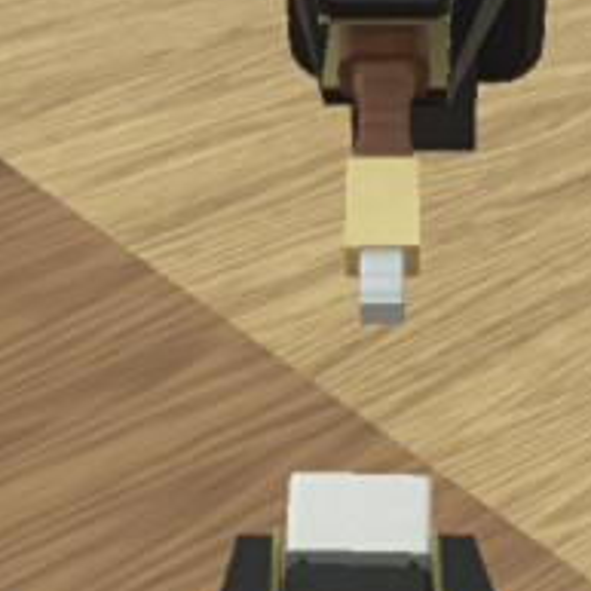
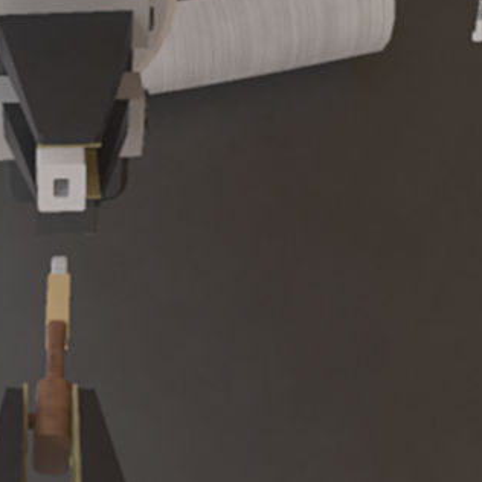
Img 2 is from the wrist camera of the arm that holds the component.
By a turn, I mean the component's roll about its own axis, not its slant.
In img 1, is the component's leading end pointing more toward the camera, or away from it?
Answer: toward
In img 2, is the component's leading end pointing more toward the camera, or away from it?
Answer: away
